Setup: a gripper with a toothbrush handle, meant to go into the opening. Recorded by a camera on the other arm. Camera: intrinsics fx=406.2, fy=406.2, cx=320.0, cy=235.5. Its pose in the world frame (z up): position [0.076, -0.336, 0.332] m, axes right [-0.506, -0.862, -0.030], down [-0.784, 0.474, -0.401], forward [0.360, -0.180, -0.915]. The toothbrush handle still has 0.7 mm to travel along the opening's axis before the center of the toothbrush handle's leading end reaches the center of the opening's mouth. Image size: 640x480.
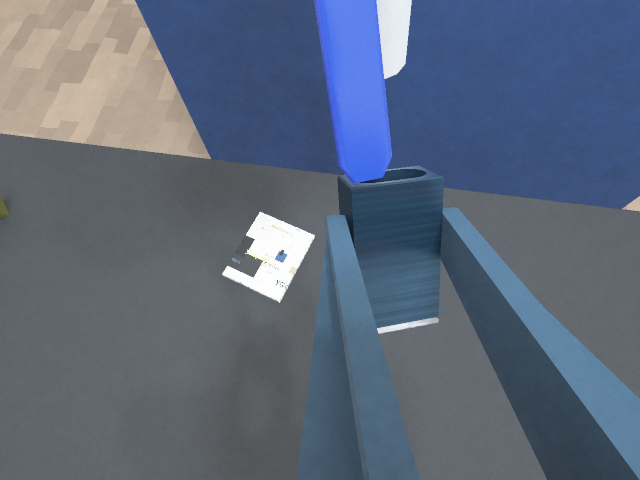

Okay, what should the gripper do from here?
Swing the toothbrush handle's tail end 5 degrees right, pivoting on its leading end. Move the toothbrush handle 4.5 mm right and 5.6 mm to the far side. Then push it straight in.
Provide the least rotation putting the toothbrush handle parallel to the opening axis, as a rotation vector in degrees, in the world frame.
[3, -3, -3]
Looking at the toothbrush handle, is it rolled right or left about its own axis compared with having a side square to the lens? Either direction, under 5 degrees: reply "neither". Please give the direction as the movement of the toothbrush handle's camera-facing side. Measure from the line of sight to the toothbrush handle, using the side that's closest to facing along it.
right
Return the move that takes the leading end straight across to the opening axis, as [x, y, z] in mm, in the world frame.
[0.7, -6.3, -3.4]
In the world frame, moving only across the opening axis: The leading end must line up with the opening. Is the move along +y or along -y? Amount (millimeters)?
6.3 mm -y
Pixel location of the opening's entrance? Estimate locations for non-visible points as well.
x=388, y=175
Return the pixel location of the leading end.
x=367, y=179
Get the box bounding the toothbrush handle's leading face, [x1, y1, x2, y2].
[352, 175, 383, 183]
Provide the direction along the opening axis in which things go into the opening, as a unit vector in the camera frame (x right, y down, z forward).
[0.07, 0.93, 0.37]
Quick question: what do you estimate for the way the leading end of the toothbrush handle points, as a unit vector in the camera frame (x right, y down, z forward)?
[0.16, 0.93, 0.34]
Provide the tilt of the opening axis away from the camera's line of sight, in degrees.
76
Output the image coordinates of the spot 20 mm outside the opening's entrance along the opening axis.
x=386, y=82
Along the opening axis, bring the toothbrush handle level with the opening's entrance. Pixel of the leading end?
x=367, y=182
